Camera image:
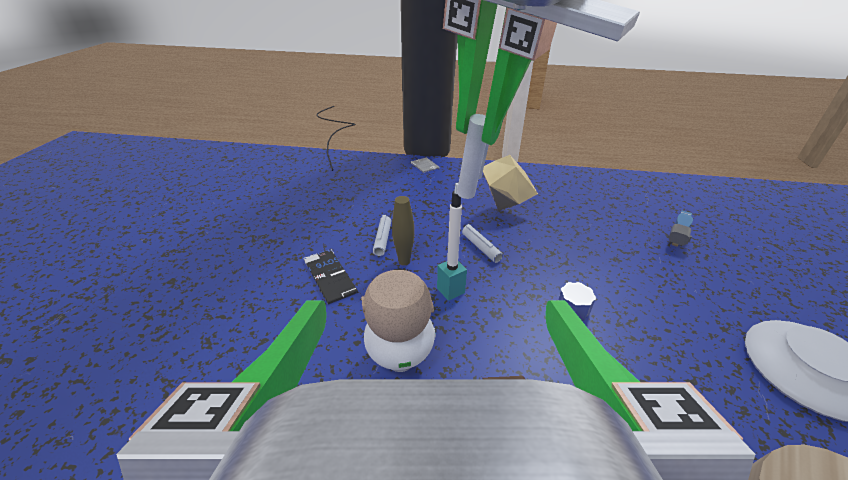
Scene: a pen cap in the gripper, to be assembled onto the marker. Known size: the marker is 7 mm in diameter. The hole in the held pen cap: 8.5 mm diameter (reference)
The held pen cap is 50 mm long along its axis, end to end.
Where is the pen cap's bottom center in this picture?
(466, 193)
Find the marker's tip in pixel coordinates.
(457, 183)
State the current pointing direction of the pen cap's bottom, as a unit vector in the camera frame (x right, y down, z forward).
[-0.10, 0.69, 0.72]
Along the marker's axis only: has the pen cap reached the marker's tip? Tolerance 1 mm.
no
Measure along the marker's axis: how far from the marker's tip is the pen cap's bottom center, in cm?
1.2 cm
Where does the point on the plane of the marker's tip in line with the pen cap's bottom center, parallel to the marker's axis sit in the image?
(464, 208)
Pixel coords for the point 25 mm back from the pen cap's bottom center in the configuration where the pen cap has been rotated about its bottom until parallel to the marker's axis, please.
(468, 155)
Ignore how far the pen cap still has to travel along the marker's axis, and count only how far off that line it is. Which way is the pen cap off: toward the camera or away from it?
Toward the camera, 31 mm.
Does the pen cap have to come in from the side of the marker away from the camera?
No
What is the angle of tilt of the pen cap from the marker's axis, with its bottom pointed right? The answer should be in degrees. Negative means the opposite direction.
-5
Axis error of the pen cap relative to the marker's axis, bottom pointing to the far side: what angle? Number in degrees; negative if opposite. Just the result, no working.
9
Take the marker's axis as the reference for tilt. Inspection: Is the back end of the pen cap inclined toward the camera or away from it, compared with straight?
The back end is inclined 9° toward the camera.
